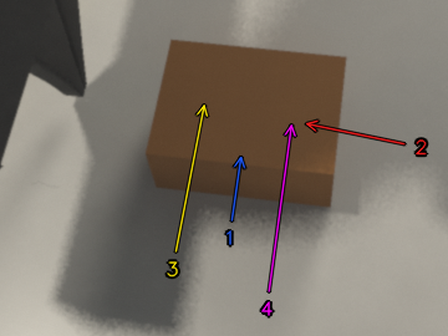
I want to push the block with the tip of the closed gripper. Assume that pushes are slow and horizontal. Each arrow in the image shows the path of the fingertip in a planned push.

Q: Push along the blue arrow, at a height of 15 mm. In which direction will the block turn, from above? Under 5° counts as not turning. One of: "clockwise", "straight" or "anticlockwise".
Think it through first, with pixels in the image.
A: The push goes from [231, 220] to [241, 157].
In the image, it goes mostly up.
The center of mass is at [250, 122].
The push's line passes through the center of mass.
Pushing up, through the center of mass, slides it with almost no turn.
Answer: straight
